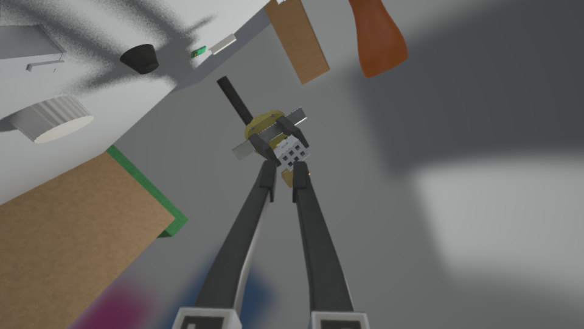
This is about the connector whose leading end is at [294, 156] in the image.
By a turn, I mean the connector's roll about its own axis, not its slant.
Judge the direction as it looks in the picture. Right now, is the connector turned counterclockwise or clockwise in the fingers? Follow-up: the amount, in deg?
Counterclockwise, 9°
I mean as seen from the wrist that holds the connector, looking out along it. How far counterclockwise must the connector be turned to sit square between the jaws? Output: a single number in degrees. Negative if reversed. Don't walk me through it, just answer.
9
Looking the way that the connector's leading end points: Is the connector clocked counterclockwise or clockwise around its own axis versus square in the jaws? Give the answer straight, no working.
Clockwise
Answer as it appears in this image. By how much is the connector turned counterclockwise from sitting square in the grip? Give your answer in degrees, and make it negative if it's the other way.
9
